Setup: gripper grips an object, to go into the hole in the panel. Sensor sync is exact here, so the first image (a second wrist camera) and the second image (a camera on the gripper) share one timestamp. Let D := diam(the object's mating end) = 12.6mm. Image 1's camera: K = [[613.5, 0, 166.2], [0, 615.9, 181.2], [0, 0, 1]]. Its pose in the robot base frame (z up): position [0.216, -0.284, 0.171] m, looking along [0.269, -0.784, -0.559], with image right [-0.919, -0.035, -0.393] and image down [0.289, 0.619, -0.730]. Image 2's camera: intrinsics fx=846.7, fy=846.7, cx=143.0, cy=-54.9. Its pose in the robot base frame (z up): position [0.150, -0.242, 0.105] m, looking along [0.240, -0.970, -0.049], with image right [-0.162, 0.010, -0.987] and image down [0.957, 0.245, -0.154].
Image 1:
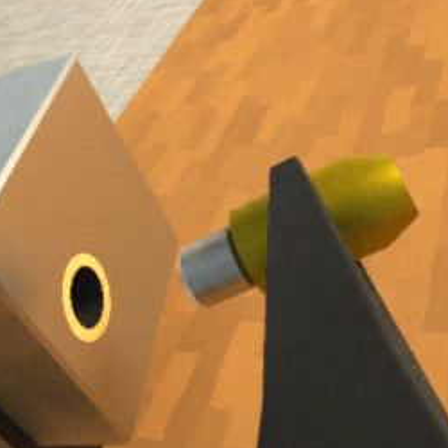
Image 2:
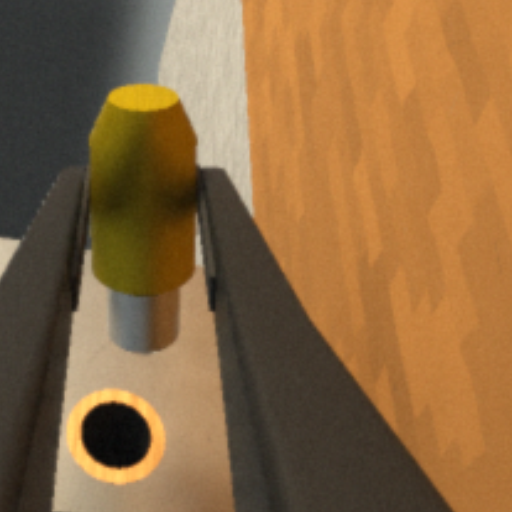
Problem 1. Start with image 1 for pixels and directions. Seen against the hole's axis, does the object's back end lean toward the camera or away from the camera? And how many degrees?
Away, 1.4°

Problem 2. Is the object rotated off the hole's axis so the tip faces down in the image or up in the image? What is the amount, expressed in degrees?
Down, 15.4°

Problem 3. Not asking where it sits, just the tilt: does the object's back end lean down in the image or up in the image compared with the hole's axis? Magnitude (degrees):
Up, 15.4°

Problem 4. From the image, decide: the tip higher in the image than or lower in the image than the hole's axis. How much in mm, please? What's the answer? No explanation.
Higher, 0.7 mm

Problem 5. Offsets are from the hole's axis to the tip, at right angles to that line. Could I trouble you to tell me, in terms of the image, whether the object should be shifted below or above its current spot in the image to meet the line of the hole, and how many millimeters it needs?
Below, 0.7 mm

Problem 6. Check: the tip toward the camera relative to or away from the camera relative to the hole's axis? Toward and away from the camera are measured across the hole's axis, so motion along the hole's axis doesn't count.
Away

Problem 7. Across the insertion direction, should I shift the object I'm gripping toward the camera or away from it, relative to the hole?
I should shift it toward the camera.

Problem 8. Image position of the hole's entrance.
(87, 296)

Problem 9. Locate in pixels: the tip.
(188, 280)

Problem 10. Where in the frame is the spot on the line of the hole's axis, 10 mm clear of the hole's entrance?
(129, 291)

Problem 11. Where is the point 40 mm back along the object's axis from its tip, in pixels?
(382, 193)

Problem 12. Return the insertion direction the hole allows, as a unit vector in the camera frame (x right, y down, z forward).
[-0.90, 0.18, 0.40]

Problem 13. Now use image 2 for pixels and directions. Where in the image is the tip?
(143, 337)

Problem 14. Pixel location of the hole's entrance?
(115, 434)

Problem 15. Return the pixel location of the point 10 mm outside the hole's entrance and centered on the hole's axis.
(124, 395)

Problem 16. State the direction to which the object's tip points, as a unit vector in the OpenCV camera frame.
[0.00, 0.98, 0.20]

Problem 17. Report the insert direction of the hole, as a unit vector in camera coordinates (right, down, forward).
[-0.16, 0.90, 0.40]

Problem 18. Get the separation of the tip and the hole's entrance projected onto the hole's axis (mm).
21.9 mm

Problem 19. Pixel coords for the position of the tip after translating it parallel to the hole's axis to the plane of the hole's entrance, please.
(124, 423)

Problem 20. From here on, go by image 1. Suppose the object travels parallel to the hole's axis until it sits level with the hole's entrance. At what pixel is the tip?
(93, 292)

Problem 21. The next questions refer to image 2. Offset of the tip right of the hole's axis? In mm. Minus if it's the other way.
1.0

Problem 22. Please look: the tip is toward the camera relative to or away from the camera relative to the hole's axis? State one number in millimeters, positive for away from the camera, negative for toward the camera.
2.4
